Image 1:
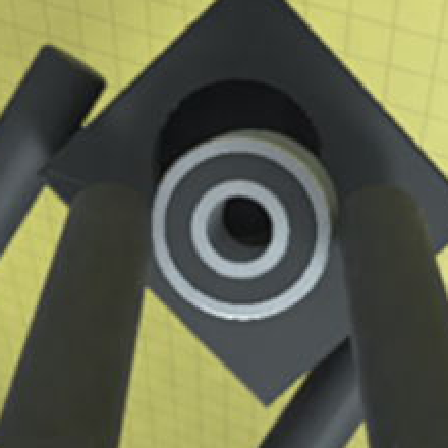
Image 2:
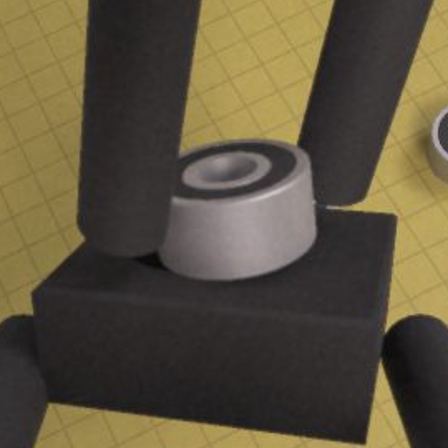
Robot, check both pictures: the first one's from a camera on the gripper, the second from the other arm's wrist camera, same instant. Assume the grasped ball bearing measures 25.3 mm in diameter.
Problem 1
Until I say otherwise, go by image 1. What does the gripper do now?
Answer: Tilt the grasped ball bearing's back end 9.5° to the right, pivoting on its leading end. Move the grasped ball bearing 2.3 mm to the left and 7.1 mm toward the top of the picture. Then slide it straight in.
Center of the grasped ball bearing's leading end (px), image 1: (253,215)
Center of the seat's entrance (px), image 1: (238,166)
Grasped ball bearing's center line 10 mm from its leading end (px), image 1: (242,227)
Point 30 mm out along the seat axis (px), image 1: (236,195)
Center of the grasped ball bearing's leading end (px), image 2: (236,239)
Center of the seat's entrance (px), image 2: (201,241)
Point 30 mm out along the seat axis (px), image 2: (198,51)
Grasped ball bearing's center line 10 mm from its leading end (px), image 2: (227,181)
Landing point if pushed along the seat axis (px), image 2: (236,252)
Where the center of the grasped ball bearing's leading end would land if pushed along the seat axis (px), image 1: (253,213)
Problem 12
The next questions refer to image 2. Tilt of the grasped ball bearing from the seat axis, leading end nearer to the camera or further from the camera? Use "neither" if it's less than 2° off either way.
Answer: Further
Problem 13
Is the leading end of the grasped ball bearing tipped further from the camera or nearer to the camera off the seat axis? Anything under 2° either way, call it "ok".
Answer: Further
